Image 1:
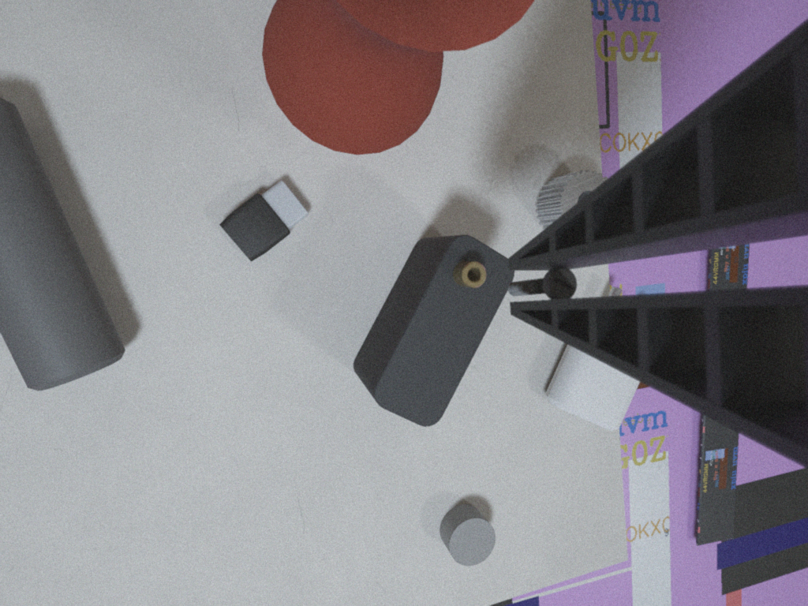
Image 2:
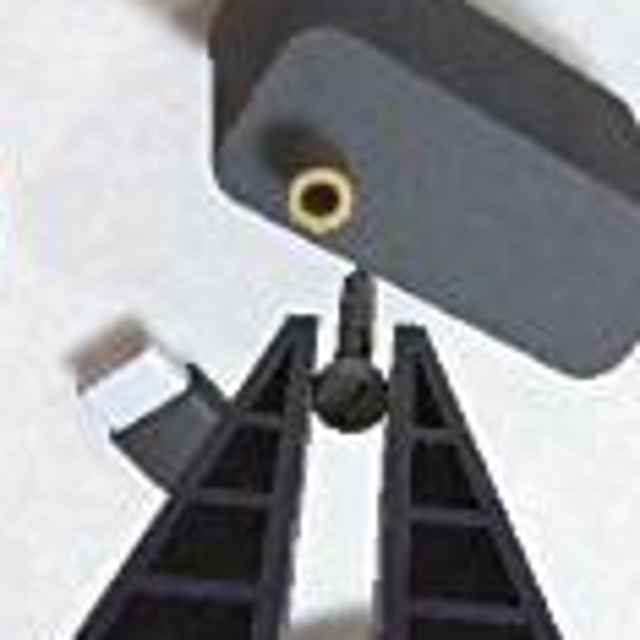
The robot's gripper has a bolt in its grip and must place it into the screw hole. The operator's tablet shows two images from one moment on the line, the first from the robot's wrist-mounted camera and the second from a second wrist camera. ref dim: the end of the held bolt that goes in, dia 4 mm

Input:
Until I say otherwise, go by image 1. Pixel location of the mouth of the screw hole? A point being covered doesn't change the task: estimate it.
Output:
[474, 274]

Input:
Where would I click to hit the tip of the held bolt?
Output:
[514, 289]

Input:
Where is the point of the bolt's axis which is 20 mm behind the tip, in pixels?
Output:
[554, 284]

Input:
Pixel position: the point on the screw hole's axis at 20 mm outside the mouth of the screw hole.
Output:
[503, 278]

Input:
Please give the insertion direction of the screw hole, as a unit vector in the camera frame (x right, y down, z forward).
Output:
[-0.26, -0.10, 0.96]

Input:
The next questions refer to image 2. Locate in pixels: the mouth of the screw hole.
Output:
[320, 200]

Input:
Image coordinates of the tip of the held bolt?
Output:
[360, 284]

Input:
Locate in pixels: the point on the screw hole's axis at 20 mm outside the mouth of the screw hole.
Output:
[331, 285]

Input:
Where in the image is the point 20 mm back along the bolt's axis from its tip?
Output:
[351, 384]

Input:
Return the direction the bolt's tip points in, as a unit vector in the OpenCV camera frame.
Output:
[0.06, -0.62, 0.79]

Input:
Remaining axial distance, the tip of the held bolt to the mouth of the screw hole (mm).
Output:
22.8 mm

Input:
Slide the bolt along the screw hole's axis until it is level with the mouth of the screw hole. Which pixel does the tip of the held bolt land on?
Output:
[344, 187]

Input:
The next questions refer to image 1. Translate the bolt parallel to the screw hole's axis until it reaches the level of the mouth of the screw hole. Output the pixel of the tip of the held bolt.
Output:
[479, 283]

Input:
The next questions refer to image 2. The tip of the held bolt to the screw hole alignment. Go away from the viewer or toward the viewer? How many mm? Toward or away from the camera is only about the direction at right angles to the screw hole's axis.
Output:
Away, 1.2 mm

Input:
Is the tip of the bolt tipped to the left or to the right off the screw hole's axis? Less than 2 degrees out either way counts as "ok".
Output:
Right

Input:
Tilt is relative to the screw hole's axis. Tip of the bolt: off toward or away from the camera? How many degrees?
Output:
Away, 2°
